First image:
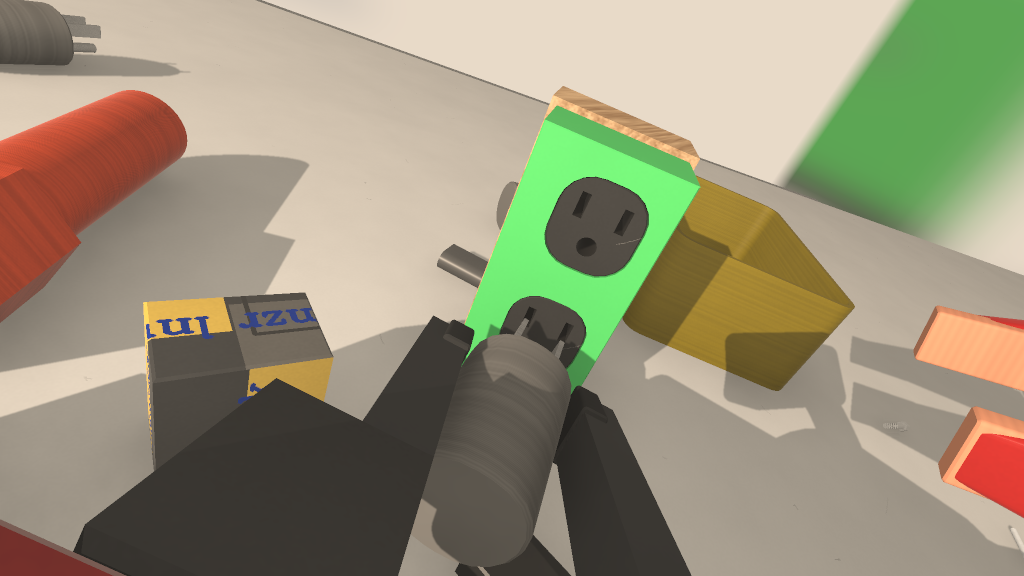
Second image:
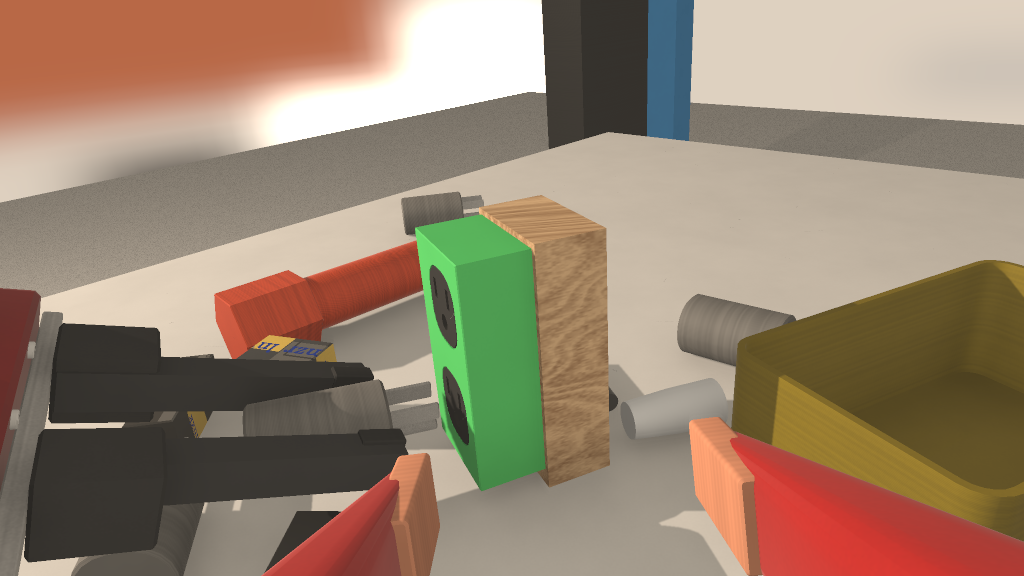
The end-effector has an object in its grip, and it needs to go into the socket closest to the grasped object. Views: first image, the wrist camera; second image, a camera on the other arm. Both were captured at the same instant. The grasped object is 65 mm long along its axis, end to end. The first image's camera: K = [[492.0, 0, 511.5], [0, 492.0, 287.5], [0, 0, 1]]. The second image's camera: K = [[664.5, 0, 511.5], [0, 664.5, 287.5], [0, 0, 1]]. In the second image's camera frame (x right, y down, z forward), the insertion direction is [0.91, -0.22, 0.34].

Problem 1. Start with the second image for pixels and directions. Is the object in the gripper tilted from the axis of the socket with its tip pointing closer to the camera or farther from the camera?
Closer

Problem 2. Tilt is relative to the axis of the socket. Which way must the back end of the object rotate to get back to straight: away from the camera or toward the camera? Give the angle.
Toward the camera, 3°

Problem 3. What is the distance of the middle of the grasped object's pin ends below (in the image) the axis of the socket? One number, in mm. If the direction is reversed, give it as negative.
-0.6

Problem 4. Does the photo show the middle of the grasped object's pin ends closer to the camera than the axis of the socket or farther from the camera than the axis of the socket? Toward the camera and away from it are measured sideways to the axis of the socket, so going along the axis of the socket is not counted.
Farther

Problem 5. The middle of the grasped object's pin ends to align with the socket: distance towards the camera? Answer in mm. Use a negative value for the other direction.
1.7

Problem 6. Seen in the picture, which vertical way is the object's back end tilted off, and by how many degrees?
Up, 5°

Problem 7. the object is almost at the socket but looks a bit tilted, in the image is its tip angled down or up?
its tip is angled down.

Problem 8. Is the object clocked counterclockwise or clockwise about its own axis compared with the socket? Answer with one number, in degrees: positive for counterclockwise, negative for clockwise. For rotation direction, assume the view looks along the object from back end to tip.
-7

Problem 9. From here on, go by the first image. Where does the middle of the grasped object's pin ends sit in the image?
[532, 348]

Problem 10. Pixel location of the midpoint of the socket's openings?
[541, 337]

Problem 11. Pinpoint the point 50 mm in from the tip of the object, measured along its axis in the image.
[480, 461]

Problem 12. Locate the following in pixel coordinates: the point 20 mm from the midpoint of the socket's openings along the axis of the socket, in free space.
[530, 374]

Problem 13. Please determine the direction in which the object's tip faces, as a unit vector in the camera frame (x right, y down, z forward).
[0.27, -0.39, 0.88]

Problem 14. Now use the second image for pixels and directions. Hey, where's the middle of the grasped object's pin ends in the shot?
[435, 410]

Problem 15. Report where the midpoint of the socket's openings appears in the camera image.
[455, 405]

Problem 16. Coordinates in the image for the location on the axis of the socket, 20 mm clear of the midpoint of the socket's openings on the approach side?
[403, 421]

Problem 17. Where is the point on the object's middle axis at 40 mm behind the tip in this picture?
[324, 433]

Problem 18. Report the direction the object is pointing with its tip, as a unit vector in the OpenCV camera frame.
[0.95, -0.15, 0.29]

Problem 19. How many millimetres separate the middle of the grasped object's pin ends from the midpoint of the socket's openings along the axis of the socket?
7.2 mm

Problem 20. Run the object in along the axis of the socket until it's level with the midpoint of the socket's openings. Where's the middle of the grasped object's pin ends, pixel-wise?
[453, 404]

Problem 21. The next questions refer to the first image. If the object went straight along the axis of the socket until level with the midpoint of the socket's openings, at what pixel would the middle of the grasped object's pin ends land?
[535, 335]

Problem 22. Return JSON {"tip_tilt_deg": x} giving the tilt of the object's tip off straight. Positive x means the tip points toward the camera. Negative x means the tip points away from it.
{"tip_tilt_deg": -3}

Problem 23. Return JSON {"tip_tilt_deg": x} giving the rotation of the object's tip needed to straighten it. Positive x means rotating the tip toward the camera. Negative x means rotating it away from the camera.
{"tip_tilt_deg": 3}
